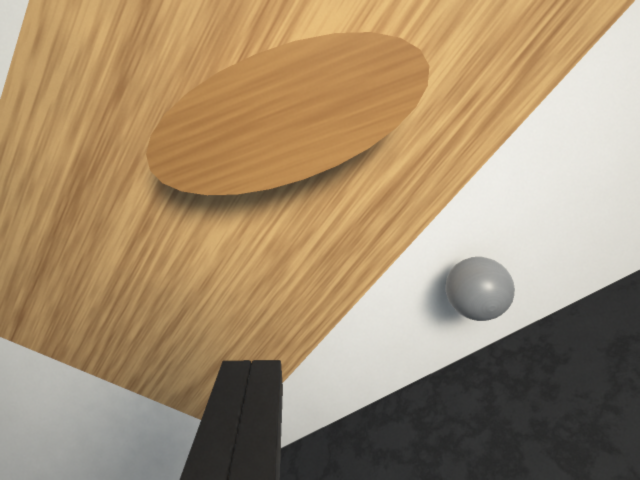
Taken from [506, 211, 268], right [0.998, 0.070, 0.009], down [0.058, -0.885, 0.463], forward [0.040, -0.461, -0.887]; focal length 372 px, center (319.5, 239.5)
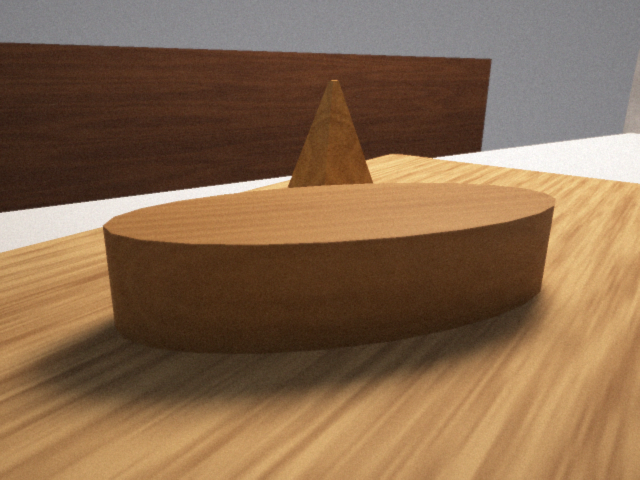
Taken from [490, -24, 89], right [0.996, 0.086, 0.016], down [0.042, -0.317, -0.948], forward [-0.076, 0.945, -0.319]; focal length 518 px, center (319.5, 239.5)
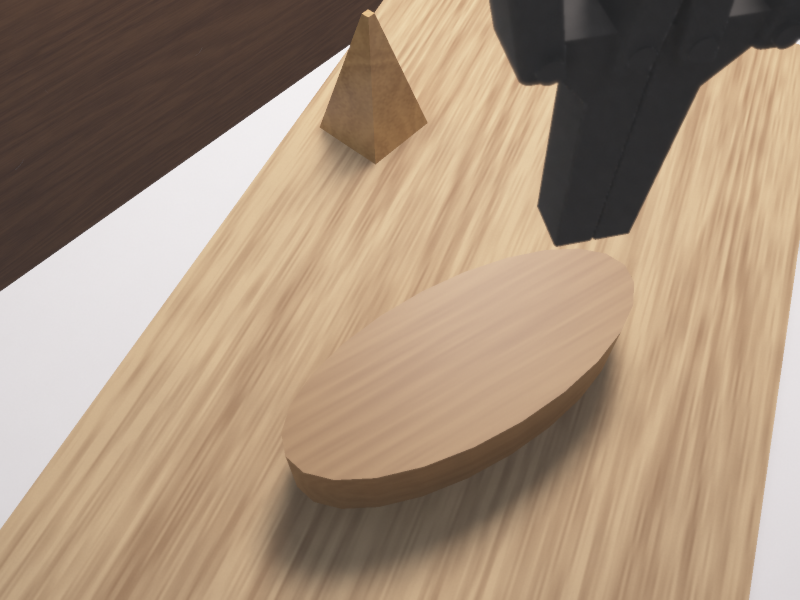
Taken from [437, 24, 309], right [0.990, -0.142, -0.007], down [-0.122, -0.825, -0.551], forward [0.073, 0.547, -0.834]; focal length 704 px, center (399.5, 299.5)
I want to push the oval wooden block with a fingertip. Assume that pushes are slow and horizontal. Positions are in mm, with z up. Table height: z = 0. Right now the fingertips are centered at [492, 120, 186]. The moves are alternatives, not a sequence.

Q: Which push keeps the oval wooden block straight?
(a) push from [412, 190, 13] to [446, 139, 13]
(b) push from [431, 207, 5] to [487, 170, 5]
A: (b)

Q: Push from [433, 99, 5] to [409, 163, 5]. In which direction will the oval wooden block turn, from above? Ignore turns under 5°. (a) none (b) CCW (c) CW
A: c

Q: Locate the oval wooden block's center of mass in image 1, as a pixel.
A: [283, 116]
